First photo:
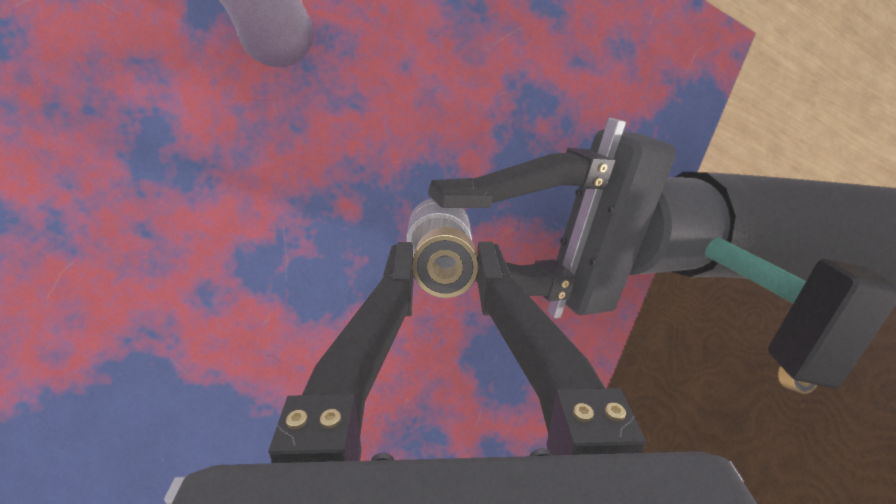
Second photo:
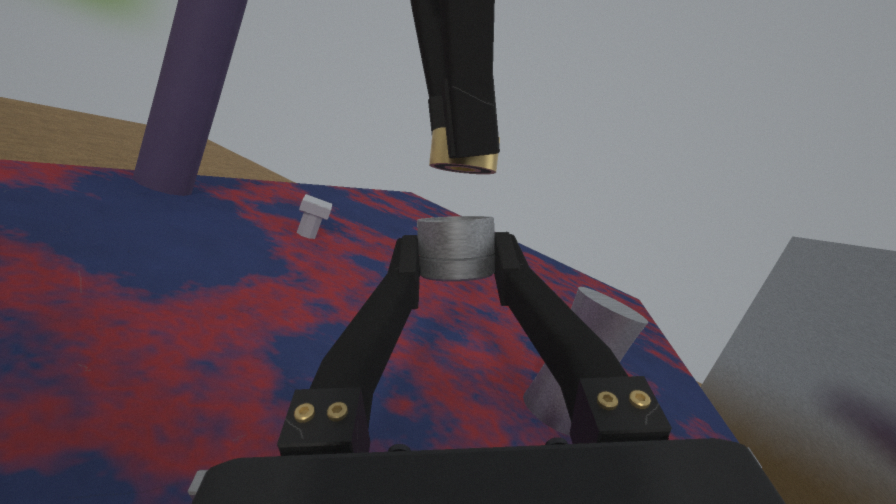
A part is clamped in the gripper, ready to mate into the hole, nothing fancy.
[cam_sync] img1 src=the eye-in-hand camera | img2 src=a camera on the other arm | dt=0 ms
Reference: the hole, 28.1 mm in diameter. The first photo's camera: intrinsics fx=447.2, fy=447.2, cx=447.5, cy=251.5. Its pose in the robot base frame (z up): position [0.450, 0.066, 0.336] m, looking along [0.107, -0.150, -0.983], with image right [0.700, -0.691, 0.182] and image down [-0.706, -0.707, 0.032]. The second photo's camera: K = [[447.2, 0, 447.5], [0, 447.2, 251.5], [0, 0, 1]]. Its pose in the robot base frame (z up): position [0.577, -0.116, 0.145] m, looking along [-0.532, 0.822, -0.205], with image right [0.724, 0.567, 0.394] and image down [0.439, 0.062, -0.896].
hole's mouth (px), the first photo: (439, 244)
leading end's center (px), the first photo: (446, 257)
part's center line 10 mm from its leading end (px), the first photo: (445, 264)
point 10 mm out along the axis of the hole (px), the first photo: (439, 253)
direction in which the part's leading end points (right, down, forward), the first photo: [0.02, -0.29, 0.96]
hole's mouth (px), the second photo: (455, 218)
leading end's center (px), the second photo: (462, 169)
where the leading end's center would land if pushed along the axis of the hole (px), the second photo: (464, 218)
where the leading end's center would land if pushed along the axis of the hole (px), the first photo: (445, 238)

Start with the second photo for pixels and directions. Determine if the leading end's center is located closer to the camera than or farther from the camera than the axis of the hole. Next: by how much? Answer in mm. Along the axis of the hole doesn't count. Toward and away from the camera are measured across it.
2.4 mm closer

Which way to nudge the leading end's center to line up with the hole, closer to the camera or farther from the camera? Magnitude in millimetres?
2.4 mm farther

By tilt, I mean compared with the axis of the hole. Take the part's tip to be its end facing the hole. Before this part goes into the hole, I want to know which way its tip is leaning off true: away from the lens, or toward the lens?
Toward the lens

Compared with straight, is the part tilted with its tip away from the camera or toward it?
It's tilted with its tip toward the camera.

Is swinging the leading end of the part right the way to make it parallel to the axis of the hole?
yes

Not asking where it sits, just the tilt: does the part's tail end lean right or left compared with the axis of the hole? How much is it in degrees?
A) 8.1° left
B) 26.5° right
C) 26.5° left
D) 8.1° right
D

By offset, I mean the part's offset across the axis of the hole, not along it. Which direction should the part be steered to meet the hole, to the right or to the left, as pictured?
It should be steered to the left.

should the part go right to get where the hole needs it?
no

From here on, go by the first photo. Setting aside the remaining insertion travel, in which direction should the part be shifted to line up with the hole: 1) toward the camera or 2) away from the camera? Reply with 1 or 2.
2

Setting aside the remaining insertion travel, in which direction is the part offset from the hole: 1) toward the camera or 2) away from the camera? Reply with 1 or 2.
1
